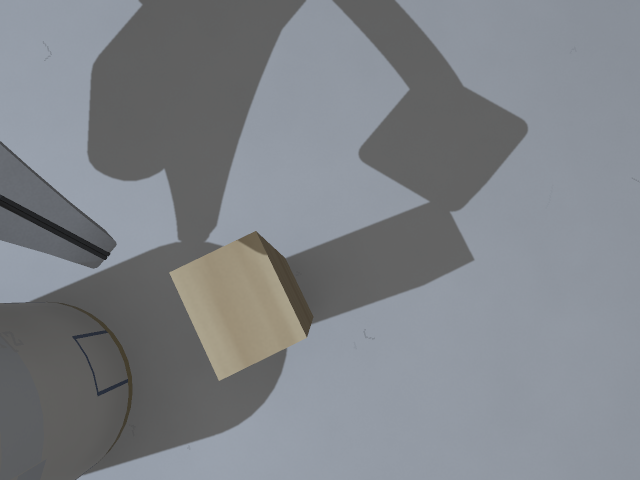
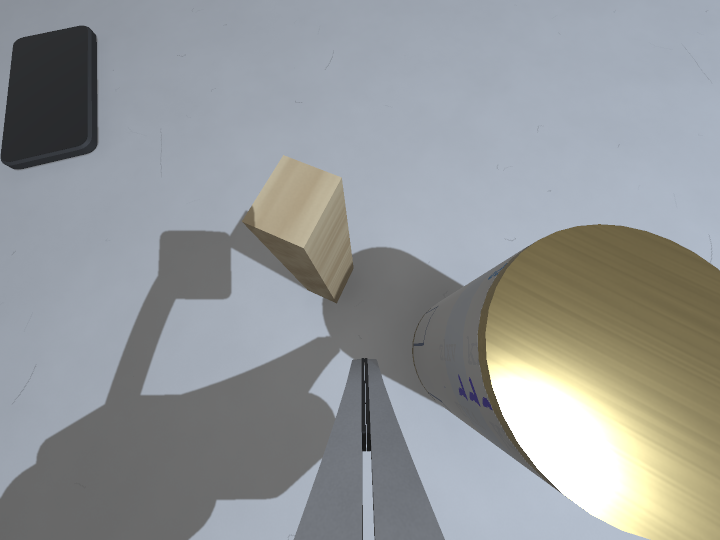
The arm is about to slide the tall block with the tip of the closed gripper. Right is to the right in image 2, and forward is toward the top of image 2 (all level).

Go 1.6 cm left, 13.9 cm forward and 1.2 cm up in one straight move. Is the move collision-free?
No.
